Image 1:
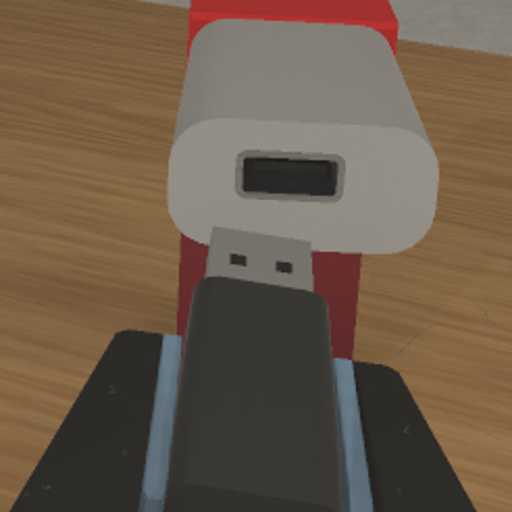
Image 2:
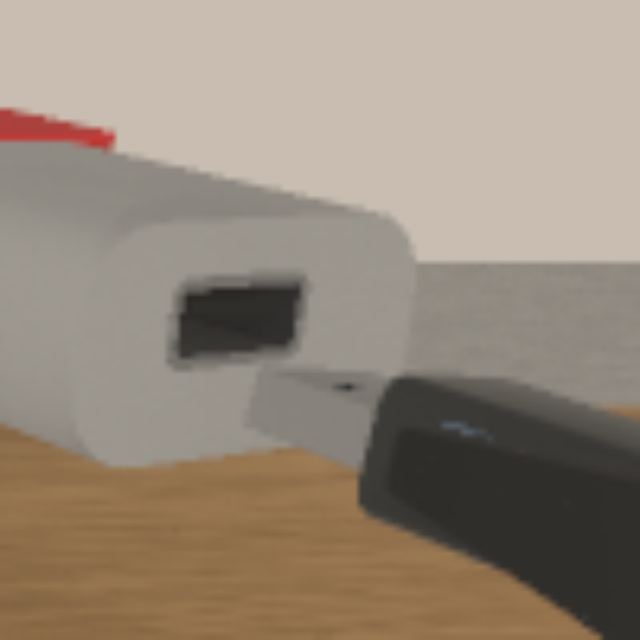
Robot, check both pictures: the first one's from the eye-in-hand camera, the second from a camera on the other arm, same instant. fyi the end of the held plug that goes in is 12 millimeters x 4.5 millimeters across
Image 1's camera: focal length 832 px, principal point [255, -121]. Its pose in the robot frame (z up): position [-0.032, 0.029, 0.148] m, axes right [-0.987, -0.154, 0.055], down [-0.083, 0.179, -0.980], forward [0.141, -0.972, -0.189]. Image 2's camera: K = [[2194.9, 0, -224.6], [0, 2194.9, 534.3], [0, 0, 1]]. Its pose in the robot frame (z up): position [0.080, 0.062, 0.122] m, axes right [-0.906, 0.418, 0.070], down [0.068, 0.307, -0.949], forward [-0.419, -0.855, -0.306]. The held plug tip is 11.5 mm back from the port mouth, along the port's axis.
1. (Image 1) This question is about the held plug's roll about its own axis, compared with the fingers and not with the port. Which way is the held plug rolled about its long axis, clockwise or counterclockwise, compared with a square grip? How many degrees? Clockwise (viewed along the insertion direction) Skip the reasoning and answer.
0°

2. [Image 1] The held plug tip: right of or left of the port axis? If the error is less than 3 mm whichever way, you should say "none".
Left
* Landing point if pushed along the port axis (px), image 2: [196, 361]
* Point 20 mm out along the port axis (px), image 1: [297, 274]
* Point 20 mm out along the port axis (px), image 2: [444, 381]
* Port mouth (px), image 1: [289, 176]
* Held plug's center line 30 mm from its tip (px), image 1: [251, 472]
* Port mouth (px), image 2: [239, 319]
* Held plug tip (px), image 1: [259, 248]
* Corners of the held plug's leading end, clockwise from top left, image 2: [256, 365], [371, 371], [357, 430], [241, 426]
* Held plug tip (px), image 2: [307, 398]
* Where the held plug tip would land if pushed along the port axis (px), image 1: [258, 195]

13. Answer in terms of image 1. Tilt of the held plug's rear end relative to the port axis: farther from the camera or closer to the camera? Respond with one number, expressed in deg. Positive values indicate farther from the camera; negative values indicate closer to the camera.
1

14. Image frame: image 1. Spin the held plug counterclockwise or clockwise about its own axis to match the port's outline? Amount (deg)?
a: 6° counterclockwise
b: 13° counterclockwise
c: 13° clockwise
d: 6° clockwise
a

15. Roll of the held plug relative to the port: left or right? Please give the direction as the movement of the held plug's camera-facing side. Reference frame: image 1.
Right
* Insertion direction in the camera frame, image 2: [-0.55, -0.29, 0.78]
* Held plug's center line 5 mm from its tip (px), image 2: [358, 417]
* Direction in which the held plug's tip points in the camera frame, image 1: [0.03, -0.21, 0.98]

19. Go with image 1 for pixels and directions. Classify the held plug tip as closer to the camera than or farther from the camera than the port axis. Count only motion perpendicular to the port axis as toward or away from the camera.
Farther

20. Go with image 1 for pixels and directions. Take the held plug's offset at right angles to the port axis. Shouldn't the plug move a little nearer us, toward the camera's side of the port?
Yes

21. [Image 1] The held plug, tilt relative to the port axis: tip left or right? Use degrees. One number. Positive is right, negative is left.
2

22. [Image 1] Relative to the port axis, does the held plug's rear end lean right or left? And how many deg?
Left, 2°

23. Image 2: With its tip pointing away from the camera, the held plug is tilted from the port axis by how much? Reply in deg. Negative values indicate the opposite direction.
1

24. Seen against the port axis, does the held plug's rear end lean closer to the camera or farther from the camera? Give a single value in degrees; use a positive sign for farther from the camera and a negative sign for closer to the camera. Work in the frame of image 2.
-1

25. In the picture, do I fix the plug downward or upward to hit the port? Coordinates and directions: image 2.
Fix it upward in the picture.
